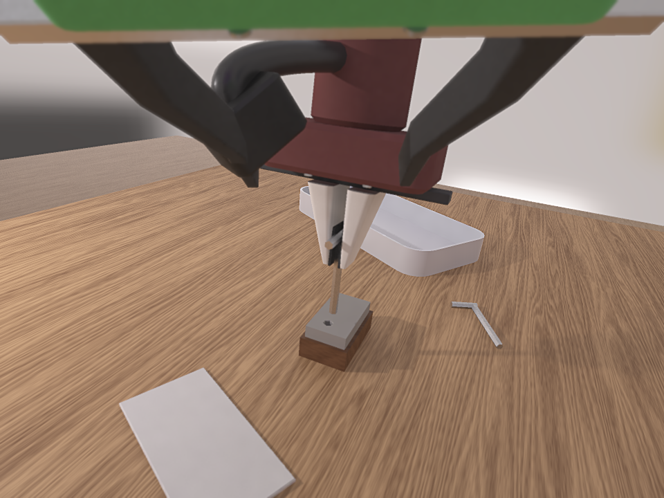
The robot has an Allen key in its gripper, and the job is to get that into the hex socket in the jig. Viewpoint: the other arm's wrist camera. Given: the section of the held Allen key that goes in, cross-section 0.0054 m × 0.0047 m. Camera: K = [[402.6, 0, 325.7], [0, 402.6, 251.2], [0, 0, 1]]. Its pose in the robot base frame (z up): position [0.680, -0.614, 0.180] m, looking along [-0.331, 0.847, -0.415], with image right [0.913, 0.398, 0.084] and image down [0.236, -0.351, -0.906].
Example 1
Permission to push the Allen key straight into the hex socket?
Not yet. Move the Allen key 2 mm left and 1 mm away from the camera. Then guide it straight in.

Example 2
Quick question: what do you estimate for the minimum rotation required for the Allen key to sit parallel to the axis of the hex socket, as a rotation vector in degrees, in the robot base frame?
[0, 0, 0]

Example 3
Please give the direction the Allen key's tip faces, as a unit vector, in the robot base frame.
[0.00, 0.00, -1.00]

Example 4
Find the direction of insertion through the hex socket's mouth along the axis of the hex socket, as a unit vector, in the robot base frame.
[0.00, 0.00, -1.00]

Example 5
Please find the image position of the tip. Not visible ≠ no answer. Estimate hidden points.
(333, 312)

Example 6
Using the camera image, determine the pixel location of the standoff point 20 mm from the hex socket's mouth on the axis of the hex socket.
(330, 297)

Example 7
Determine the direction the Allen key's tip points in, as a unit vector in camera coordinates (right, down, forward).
[-0.08, 0.91, 0.42]

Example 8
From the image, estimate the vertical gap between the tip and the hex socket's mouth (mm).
9 mm

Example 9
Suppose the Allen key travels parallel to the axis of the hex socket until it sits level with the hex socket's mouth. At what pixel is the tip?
(331, 323)
